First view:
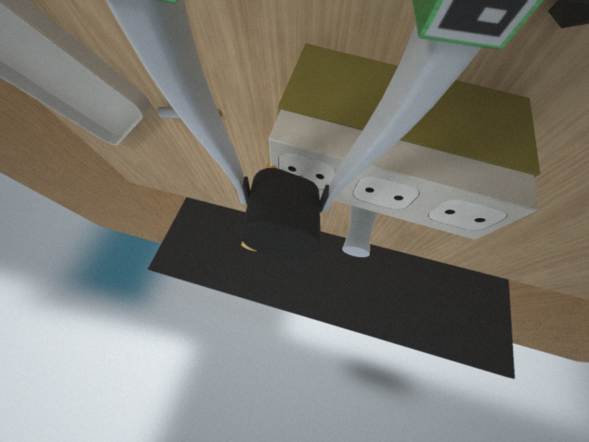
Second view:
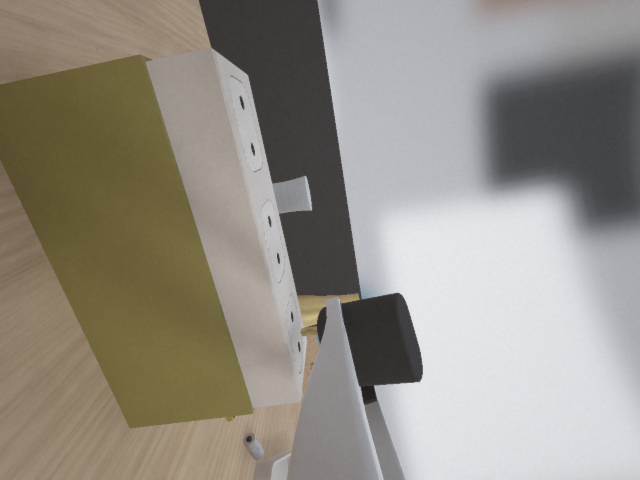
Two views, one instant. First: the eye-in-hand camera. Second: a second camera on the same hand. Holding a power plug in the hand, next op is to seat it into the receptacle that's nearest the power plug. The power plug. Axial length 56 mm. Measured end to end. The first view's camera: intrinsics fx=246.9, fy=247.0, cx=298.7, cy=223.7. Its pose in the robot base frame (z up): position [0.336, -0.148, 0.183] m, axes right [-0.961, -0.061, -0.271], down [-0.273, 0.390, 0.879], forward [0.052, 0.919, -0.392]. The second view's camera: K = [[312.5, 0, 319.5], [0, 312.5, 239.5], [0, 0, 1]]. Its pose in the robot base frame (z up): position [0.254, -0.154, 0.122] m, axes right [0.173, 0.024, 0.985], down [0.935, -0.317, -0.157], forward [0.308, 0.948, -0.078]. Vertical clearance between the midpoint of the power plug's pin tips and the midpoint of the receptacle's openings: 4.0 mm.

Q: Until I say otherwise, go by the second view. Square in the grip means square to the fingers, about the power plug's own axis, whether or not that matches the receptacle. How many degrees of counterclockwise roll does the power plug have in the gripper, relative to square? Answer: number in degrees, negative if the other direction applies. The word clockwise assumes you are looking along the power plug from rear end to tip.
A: -18
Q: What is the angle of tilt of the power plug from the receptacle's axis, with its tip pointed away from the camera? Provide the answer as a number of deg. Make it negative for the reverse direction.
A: 21
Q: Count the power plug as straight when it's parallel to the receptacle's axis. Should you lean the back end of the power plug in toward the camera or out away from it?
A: away
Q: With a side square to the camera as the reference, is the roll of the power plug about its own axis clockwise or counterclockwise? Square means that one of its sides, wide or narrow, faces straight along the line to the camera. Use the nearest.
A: Counterclockwise
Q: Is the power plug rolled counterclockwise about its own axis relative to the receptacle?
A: No
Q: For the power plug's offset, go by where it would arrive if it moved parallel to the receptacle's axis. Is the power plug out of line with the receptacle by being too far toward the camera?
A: No
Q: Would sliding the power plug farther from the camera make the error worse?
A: Yes
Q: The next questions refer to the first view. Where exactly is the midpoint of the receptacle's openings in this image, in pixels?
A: (305, 172)
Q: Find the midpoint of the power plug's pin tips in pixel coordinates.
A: (287, 172)
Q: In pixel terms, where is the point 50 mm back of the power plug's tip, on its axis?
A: (282, 233)
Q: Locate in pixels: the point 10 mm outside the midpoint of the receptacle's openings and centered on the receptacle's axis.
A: (301, 185)
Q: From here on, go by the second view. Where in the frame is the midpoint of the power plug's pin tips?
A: (306, 349)
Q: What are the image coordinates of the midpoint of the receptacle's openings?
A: (295, 332)
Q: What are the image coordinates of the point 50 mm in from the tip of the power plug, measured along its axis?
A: (397, 337)
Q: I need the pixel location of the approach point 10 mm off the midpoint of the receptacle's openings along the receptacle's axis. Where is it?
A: (314, 329)
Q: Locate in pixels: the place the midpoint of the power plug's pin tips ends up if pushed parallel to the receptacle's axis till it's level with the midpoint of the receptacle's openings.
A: (299, 350)
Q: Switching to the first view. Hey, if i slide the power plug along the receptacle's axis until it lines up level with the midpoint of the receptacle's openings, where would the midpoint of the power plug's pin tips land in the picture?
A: (289, 167)
